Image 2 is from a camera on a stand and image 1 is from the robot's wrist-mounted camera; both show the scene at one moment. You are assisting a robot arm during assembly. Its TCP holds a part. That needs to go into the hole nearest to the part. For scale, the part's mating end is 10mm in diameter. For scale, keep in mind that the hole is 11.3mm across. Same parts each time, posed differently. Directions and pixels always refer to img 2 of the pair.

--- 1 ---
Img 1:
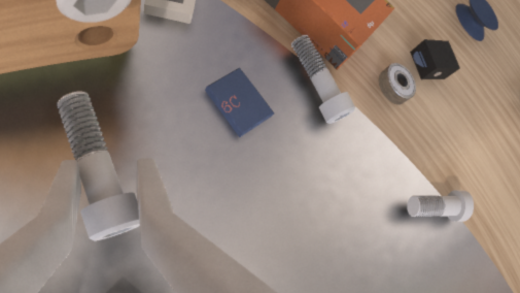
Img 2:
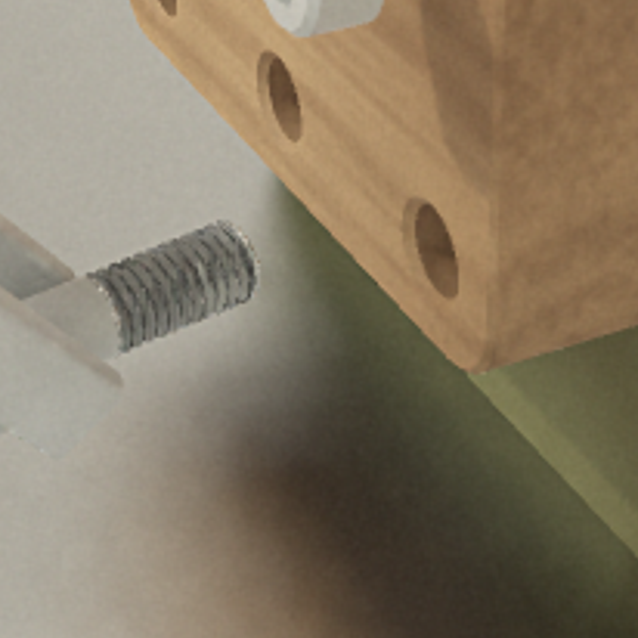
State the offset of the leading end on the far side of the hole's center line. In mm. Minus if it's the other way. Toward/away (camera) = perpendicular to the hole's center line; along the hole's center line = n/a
7.9
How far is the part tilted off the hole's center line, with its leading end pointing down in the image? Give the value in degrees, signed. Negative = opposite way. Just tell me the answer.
-6
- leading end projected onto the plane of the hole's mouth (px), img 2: (390, 217)
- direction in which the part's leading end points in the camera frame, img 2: [0.81, -0.30, 0.51]

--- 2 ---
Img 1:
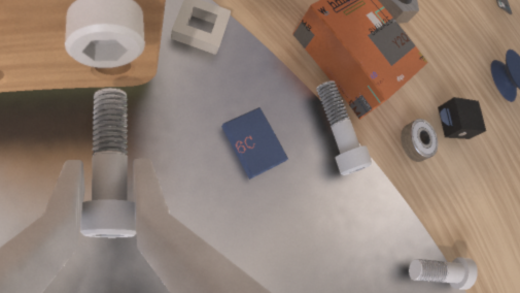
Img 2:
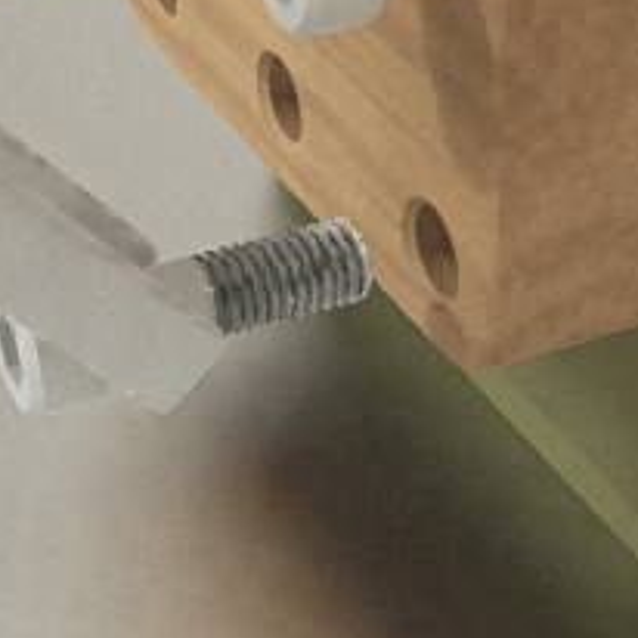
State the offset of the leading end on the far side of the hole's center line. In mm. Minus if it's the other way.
-0.6
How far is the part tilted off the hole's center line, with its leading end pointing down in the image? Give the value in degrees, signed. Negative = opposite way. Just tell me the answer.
1
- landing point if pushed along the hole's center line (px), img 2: (426, 236)
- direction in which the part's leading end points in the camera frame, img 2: [0.91, -0.22, 0.35]

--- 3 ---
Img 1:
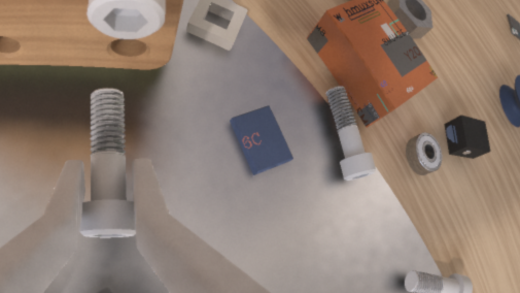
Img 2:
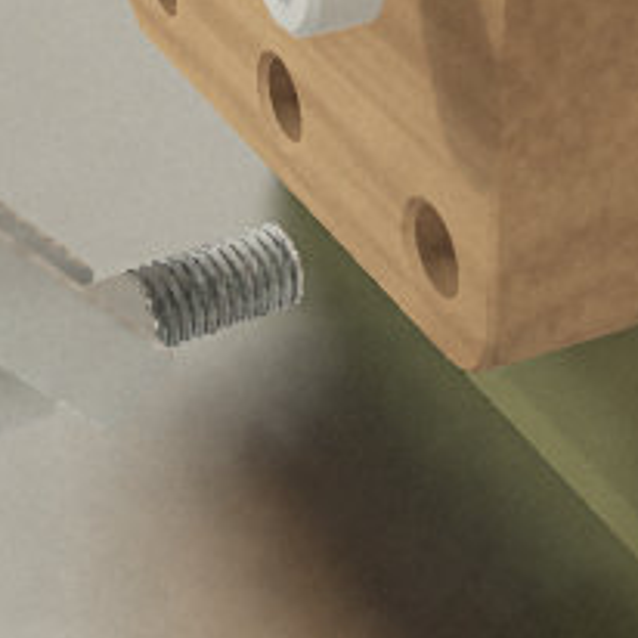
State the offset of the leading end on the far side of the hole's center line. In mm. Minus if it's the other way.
3.9
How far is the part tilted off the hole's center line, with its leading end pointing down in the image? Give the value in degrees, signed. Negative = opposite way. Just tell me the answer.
-3
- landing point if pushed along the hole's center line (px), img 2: (408, 228)
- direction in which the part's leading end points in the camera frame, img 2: [0.86, -0.27, 0.44]
